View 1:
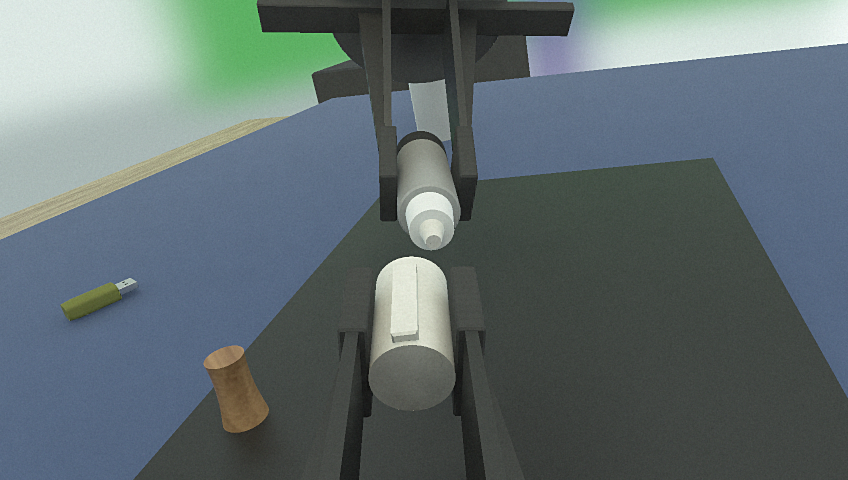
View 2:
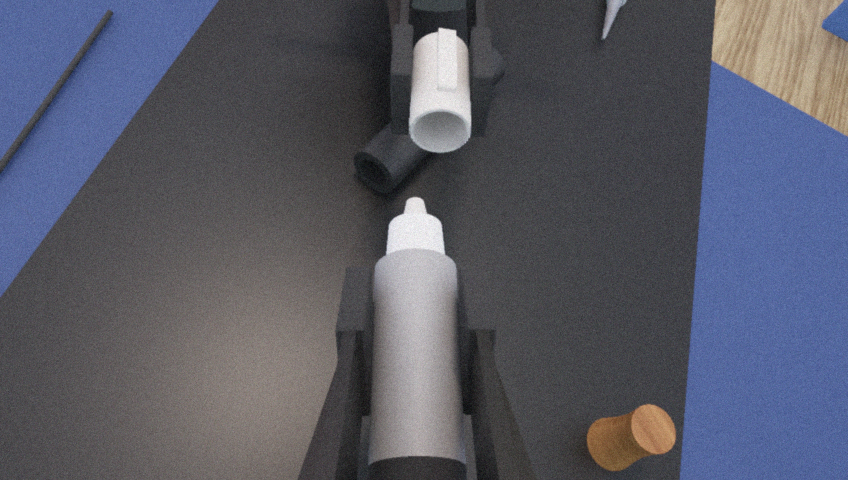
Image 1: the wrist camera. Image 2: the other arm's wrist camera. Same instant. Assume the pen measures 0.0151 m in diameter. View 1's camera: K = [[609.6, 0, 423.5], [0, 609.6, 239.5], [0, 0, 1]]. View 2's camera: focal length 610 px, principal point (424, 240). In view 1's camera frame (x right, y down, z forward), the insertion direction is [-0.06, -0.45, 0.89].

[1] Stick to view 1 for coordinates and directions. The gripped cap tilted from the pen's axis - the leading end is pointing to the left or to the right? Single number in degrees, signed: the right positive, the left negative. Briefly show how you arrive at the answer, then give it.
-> Leading end at (411, 286)
30 mm back along its center line: (412, 366)
If it were straight, that would be at (416, 360)
The difference has a component of 5.6 px to the left
At about 4.78 px/mm, that's 5.6 / 4.78 = 1.2 mm
Its rear end leans asin(1.2 / 30) = 2° that way, so its leading end points to the right
Answer: 2
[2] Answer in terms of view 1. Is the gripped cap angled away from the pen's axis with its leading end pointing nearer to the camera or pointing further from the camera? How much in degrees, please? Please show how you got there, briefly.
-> Leading end at (411, 286)
30 mm back along its center line: (412, 366)
If it were straight, that would be at (416, 360)
The difference has a component of 6.1 px further from the camera
At about 3.84 px/mm, that's 6.1 / 3.84 = 1.6 mm
Its rear end leans asin(1.6 / 30) = 3° that way, so its leading end points nearer to the camera
Answer: 3° nearer
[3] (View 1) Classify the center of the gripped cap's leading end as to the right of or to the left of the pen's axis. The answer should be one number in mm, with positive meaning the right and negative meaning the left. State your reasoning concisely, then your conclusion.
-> Leading end at (411, 286), pen at (433, 242)
Gap along the axis ≈ 24.9 mm
Pushed straight on, it lands at (408, 241)
Its miss has a component of 25.1 px to the left
Scale that way ≈ 3.45 px/mm
Offset = 25.1 / 3.45 = 7.3 mm
Answer: -7.3
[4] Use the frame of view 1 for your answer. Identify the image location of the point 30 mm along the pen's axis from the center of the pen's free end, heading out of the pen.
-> (442, 296)
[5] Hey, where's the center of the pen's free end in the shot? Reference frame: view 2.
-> (415, 202)
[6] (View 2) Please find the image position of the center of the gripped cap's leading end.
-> (440, 131)
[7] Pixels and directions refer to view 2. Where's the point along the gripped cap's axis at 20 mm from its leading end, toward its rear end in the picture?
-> (440, 85)
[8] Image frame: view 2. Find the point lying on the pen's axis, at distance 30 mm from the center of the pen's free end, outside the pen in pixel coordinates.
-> (414, 118)
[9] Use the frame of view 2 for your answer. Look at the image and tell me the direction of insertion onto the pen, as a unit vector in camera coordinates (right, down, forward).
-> [0.01, 0.85, -0.53]
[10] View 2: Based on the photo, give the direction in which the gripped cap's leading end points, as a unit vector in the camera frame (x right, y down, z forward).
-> [-0.02, 0.82, -0.58]
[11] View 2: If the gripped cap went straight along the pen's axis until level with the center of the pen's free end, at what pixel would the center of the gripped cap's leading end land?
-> (442, 202)
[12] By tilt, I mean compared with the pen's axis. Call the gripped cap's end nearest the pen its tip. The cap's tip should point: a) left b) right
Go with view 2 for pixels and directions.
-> b
